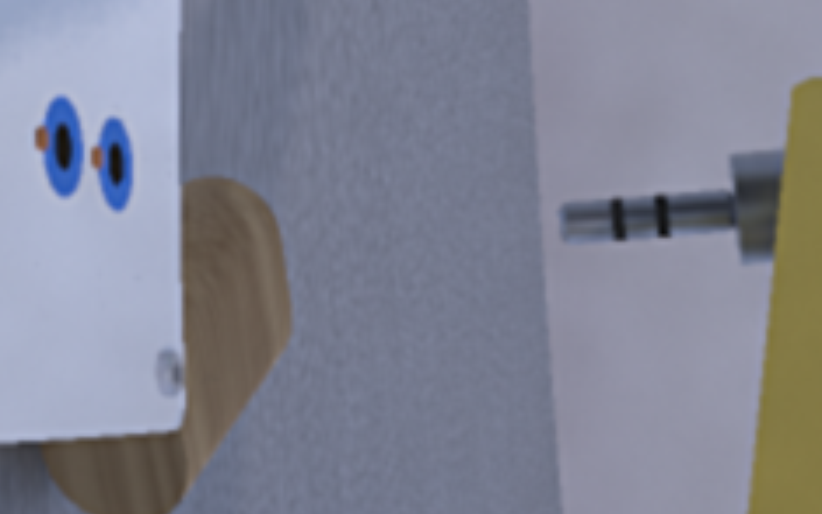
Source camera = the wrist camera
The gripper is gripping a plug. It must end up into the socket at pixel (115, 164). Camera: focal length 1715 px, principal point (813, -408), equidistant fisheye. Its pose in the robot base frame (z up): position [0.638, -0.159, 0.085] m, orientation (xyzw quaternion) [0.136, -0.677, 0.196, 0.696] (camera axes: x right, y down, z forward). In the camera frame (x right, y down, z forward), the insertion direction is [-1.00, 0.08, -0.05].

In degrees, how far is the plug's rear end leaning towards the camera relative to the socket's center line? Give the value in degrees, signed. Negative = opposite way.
-4
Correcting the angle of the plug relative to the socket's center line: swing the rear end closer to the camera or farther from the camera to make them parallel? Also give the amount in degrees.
4° closer
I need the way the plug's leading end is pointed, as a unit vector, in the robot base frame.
[0.06, 0.03, -1.00]
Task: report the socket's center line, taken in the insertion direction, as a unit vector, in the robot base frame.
[0.00, 0.00, -1.00]
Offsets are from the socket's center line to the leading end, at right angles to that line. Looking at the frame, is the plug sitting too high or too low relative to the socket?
Too low
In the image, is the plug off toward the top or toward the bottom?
Bottom
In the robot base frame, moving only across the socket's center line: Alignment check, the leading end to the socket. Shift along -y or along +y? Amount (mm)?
6.9 mm -y
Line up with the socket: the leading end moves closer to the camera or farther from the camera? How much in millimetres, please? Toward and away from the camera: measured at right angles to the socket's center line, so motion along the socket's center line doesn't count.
7.0 mm farther
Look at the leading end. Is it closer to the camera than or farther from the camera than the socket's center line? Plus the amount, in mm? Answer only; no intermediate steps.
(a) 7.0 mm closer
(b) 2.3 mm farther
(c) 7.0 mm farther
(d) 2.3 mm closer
a
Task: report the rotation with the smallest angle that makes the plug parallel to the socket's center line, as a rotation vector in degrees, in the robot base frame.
[-2, 4, 0]
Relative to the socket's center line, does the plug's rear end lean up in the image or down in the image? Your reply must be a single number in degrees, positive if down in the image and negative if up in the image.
-1
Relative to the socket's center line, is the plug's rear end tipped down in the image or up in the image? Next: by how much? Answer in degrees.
1° up
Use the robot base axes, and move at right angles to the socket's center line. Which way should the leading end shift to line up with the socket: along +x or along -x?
-x
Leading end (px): (560, 224)
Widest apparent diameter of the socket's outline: 45 px
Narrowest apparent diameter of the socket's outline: 16 px
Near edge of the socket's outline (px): (107, 163)
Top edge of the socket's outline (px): (114, 141)
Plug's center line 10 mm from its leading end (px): (685, 214)
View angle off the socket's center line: 68°
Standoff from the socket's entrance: 40.4 mm
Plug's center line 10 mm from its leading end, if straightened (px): (685, 216)
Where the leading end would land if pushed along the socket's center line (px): (88, 232)
